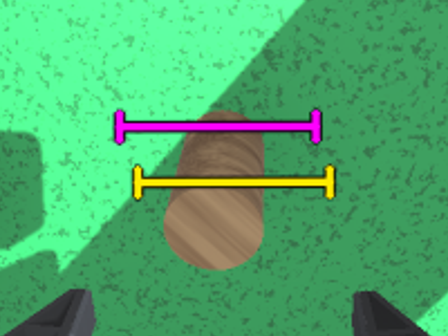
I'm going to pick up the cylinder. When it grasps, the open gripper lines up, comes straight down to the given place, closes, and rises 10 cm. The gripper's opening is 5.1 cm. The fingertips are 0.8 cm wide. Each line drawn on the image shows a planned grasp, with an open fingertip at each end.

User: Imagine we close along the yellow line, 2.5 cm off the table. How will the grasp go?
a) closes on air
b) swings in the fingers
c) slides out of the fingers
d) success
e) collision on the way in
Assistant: d
